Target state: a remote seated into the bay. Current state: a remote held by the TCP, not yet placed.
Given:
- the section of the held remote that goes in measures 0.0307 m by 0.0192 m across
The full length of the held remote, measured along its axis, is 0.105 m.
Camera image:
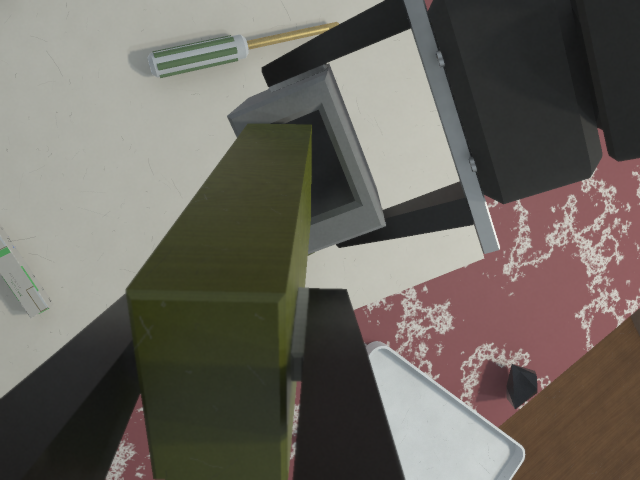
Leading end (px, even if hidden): [280, 172]
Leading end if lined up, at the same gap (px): [307, 170]
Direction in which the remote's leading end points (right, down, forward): [0.02, -0.40, 0.92]

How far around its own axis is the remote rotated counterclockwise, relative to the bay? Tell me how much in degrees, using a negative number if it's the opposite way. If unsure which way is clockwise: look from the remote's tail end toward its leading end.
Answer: -23.2
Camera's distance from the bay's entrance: 16.7 cm
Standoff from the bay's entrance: 0.8 mm

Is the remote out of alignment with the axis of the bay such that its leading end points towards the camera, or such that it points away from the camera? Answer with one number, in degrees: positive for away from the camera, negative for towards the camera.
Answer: -0.7

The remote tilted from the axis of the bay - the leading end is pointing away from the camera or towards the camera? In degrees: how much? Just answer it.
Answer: Towards, 0.7 degrees
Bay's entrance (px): [308, 169]

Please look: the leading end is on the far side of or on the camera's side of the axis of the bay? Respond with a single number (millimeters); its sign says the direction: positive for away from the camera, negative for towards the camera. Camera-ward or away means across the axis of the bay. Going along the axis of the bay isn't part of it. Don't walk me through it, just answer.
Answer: 3.2

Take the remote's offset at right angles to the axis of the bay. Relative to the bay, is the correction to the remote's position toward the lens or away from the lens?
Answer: Toward the lens
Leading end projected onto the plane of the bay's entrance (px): [280, 172]
